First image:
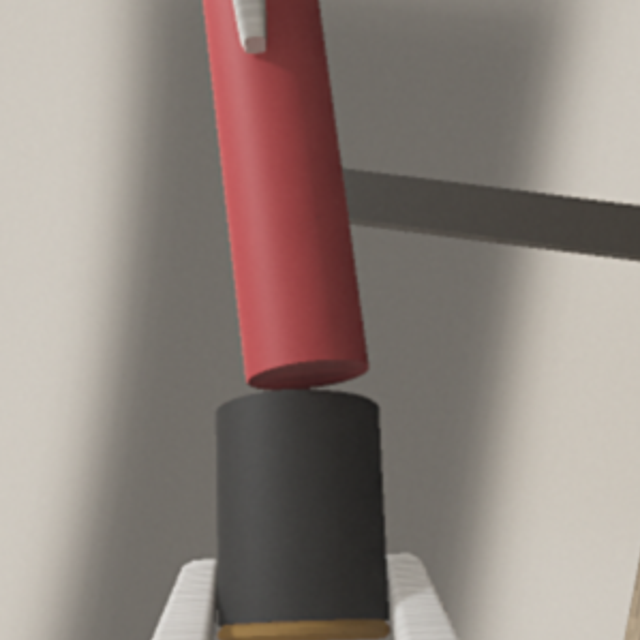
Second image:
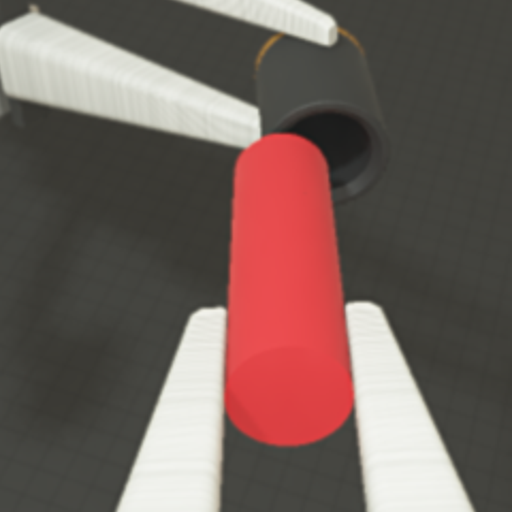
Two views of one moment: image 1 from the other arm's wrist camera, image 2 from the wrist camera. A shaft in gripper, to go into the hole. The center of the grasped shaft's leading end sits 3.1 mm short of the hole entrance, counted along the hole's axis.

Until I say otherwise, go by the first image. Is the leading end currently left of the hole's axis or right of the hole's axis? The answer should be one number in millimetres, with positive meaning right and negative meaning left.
2
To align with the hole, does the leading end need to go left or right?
Left
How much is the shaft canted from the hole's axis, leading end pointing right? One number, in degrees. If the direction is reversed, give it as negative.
5
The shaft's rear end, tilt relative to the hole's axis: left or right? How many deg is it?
Left, 5°
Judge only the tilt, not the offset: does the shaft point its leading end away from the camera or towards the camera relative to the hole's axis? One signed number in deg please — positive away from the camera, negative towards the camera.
3
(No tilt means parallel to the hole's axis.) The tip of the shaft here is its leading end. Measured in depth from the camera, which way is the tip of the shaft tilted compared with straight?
Away from the camera
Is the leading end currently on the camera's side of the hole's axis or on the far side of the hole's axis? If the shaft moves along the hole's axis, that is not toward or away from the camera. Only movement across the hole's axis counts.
Camera's side
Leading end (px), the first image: (308, 375)
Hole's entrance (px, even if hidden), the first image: (297, 409)
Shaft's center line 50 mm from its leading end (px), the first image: (273, 95)
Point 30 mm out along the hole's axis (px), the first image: (292, 247)
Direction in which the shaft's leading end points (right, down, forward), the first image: [0.12, 0.98, -0.18]
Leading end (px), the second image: (281, 175)
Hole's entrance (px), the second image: (326, 157)
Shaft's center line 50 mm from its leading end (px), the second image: (286, 316)
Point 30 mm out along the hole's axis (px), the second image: (342, 241)
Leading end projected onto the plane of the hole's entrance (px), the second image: (280, 167)
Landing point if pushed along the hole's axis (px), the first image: (308, 394)
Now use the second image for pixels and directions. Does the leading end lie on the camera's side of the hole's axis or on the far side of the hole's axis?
Far side
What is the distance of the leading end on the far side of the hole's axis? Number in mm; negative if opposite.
1
